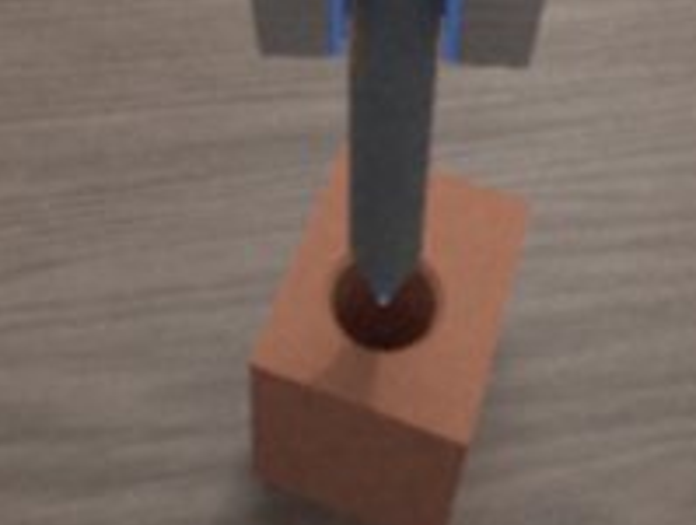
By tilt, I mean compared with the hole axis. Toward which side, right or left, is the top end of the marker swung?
left
